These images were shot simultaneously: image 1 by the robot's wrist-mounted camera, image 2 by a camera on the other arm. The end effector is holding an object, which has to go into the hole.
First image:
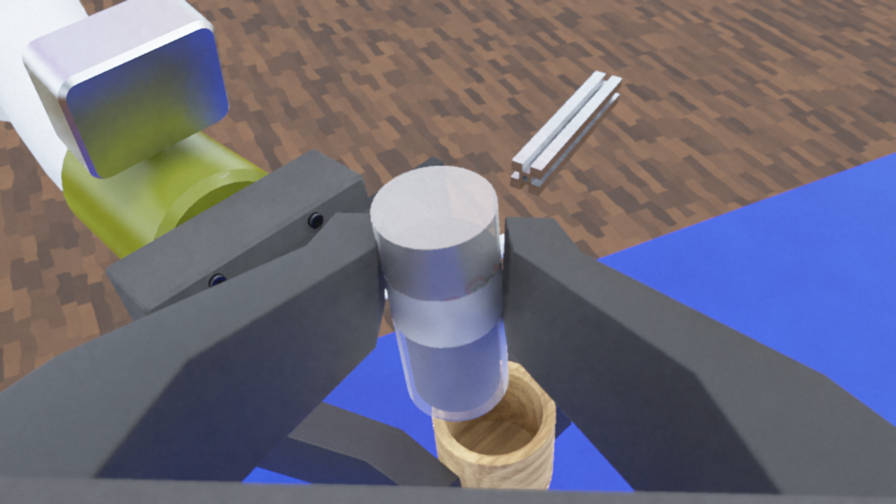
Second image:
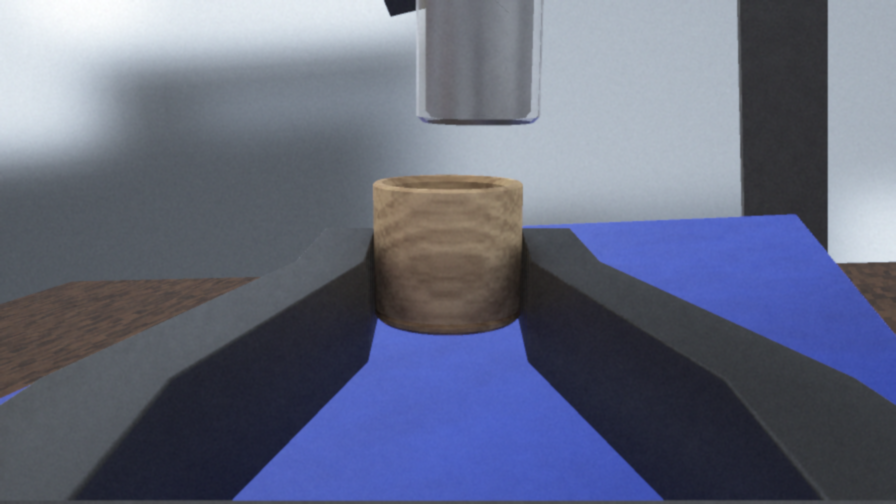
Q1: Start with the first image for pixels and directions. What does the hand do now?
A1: Move the object 6.8 mm to the right. Then guide it straight in.
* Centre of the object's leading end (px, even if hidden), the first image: (458, 381)
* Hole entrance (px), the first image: (493, 408)
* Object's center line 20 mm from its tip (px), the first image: (449, 315)
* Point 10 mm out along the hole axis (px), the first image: (491, 380)
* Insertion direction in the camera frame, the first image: [0.07, 0.70, 0.71]
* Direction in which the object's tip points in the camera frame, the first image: [0.09, 0.72, 0.69]
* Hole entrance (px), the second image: (448, 181)
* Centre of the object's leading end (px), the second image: (478, 121)
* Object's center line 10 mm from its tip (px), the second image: (478, 59)
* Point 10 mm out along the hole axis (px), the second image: (448, 123)
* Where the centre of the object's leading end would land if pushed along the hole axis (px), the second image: (477, 184)
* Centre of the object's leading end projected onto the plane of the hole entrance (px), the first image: (461, 410)
